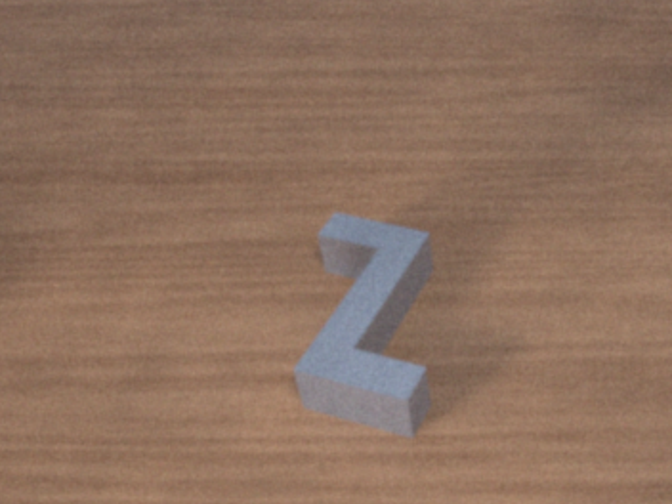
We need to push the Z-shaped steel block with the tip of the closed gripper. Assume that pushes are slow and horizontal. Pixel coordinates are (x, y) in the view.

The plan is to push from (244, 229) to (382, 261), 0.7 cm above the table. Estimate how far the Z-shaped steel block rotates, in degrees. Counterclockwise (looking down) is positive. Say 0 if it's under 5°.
-27

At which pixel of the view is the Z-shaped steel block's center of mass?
(370, 314)

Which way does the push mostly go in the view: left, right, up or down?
right
